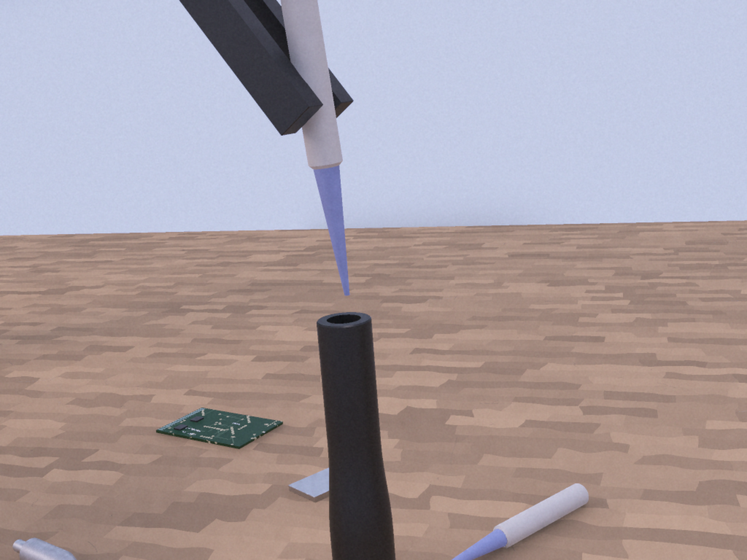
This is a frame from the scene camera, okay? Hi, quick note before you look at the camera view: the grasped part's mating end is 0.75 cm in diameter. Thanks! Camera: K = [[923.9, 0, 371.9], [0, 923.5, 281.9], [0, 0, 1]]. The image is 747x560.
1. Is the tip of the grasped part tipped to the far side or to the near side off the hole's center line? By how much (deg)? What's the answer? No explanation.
Far side, 1 degree

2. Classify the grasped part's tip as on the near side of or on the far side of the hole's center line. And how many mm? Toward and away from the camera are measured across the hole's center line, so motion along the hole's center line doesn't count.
Far side, 2.2 mm

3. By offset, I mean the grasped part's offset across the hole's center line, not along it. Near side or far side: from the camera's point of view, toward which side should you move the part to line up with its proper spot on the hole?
Near side

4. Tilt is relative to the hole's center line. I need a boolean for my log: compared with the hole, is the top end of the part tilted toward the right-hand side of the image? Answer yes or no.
no

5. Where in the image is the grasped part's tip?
(347, 295)

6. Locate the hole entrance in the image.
(343, 319)

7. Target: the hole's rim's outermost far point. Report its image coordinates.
(343, 314)

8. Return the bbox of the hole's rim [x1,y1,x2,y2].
[326, 314, 361, 323]

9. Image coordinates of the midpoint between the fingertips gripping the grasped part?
(318, 118)

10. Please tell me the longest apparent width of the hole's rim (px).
34 px

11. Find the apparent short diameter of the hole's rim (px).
9 px

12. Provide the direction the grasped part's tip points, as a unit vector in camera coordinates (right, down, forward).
[0.15, 0.96, 0.24]

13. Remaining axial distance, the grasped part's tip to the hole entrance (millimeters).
6.5 mm

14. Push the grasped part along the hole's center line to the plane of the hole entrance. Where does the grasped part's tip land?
(348, 316)
